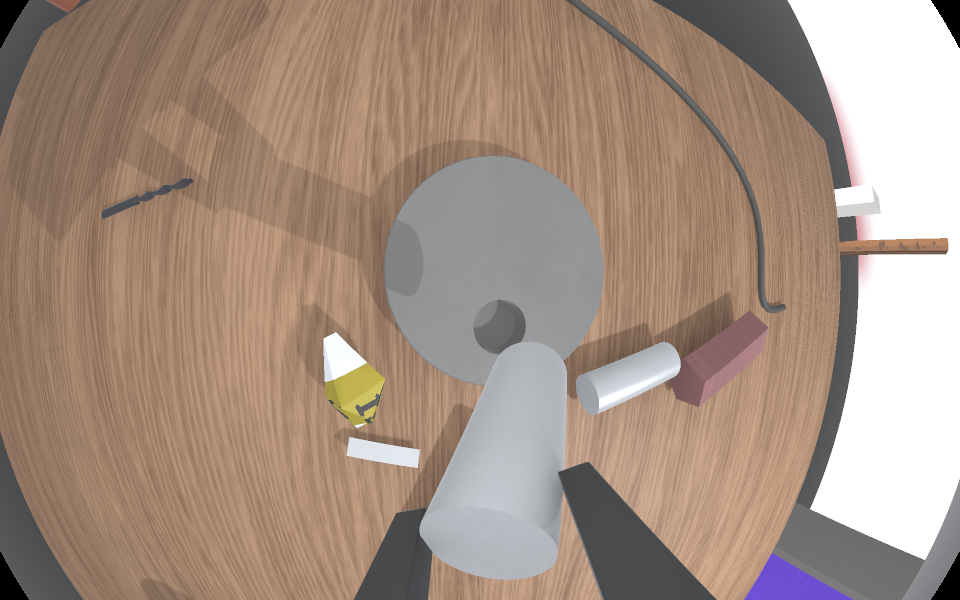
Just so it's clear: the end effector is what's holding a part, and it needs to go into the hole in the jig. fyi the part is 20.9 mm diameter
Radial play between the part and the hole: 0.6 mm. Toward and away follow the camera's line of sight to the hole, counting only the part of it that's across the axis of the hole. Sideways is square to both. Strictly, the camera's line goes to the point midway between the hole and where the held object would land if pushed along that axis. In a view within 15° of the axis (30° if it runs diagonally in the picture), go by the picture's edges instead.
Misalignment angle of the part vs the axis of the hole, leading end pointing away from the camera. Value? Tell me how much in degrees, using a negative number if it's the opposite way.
20

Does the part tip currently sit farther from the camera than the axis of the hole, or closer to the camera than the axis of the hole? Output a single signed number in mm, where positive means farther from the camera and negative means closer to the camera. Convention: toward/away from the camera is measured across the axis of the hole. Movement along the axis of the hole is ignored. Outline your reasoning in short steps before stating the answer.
Leading end at x=529, y=375, hole at x=500, y=327
Gap along the axis ≈ 42.9 mm
Pushed straight in, it lands at x=486, y=347
Its miss has a component of 2.5 px closer to the camera
Scale that way ≈ 2.36 px/mm
Offset = 2.5 / 2.36 = 1.1 mm
So: -1.1

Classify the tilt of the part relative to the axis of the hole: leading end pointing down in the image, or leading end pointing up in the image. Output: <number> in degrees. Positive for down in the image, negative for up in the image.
-25
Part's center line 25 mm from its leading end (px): x=517, y=430
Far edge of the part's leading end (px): x=558, y=395
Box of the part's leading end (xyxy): [493, 341, 566, 406]
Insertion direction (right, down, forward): [-0.26, -0.05, 0.96]
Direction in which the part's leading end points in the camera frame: [0.23, -0.27, 0.93]
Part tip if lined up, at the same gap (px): x=548, y=346
